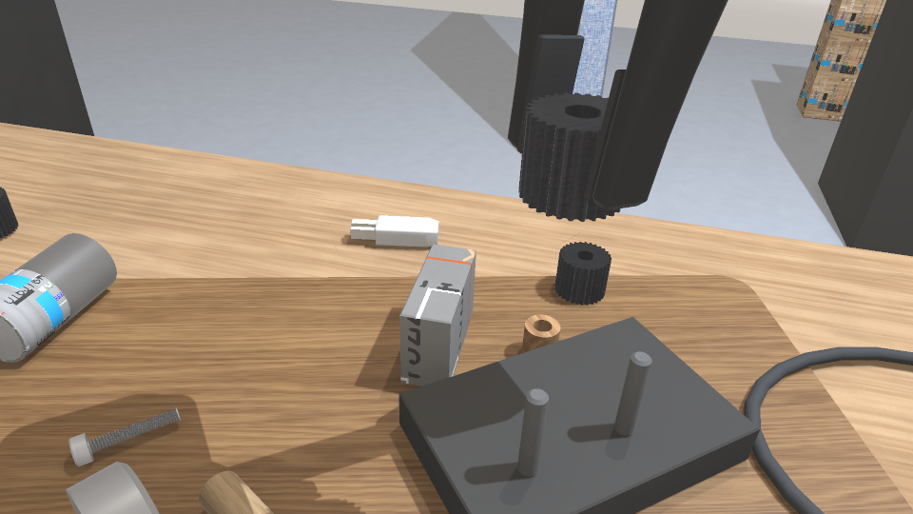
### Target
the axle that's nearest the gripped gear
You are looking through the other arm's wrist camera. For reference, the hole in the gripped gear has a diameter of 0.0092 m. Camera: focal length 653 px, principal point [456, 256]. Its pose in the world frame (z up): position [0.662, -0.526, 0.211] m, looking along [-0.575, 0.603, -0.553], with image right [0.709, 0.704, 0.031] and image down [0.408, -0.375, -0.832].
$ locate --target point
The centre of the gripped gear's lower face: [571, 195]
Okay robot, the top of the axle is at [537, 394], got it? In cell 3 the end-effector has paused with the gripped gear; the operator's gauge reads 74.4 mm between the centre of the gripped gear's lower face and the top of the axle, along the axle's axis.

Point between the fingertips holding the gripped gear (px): [570, 172]

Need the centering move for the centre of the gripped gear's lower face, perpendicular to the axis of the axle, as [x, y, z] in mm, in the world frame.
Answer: [-2.5, 1.2, 0.0]
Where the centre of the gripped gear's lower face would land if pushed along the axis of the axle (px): [541, 400]

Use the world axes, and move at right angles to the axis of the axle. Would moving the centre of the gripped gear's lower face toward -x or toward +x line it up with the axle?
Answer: -x

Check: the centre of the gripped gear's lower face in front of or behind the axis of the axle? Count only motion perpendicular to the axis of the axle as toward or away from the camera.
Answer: In front
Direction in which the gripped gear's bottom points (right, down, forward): [-0.03, 0.84, 0.54]

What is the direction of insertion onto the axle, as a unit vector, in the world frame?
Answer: [0.00, 0.00, -1.00]
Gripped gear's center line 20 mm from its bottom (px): [581, 122]

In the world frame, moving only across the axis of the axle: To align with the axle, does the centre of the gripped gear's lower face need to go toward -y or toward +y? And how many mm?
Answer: +y, 1.2 mm
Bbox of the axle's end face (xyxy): [530, 388, 545, 399]
